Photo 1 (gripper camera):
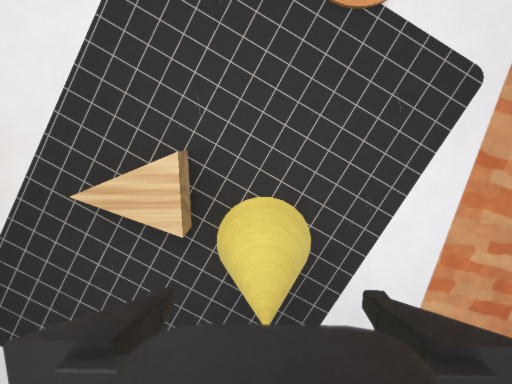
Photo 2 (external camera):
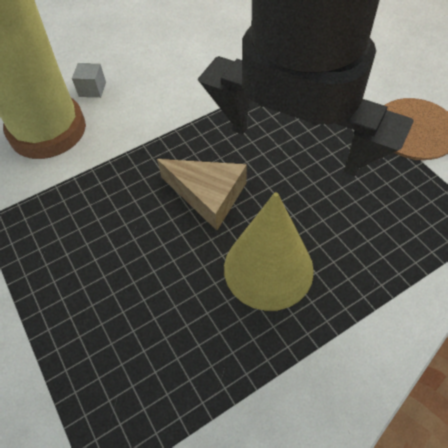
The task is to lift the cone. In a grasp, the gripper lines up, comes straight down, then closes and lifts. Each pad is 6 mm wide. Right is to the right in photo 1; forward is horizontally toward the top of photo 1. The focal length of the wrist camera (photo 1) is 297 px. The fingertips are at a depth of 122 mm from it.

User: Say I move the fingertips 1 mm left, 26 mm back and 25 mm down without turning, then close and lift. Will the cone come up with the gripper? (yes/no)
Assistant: yes

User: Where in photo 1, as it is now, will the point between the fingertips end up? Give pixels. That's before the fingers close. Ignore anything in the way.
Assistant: [263, 319]
